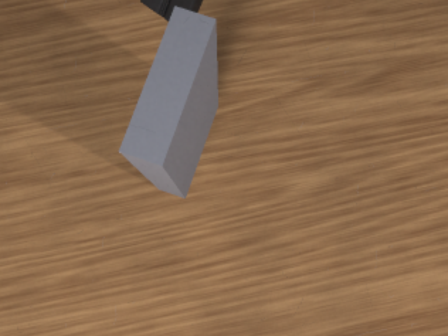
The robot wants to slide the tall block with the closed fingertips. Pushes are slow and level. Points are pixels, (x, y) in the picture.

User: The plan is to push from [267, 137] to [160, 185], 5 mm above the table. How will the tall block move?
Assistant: It slides, and turns clockwise by about 20° (seen from above).
